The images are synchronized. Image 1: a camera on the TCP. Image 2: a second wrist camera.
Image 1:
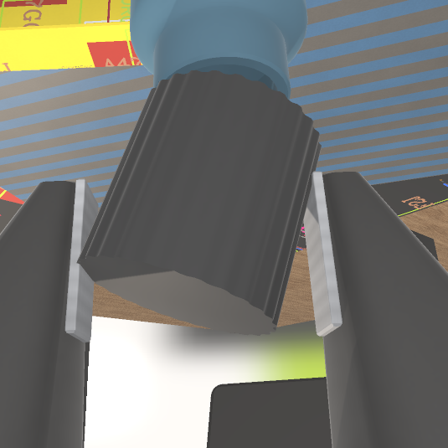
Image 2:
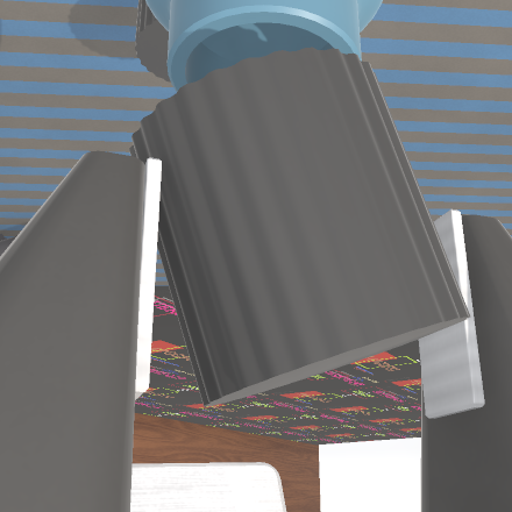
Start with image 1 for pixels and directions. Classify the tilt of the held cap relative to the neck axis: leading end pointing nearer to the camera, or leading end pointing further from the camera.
Further
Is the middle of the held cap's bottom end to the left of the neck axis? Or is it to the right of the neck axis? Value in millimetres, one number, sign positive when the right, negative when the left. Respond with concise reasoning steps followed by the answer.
Leading end at [230, 134], neck at [221, 102]
Gap along the axis ≈ 7.0 mm
Pushed straight on, it lands at [228, 101]
Its miss has a component of 6.7 px to the right
Scale that way ≈ 5.58 px/mm
Offset = 6.7 / 5.58 = 1.2 mm
=> 1.2
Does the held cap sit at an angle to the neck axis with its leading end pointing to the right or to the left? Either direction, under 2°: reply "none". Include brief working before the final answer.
Leading end at [230, 134]
30 mm back along its center line: [176, 295]
If it were straight, that would be at [240, 305]
The difference has a component of 63.5 px to the left
At about 6.6 px/mm, that's 63.5 / 6.6 = 9.6 mm
Its back end leans asin(9.6 / 30) = 19° that way, so its leading end points to the right
=> Right
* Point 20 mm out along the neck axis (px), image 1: [227, 203]
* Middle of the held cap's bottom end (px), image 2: [255, 123]
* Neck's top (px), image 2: [265, 77]
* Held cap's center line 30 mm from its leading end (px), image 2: [335, 357]
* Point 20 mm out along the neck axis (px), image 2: [266, 220]
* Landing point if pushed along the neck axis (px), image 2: [255, 76]
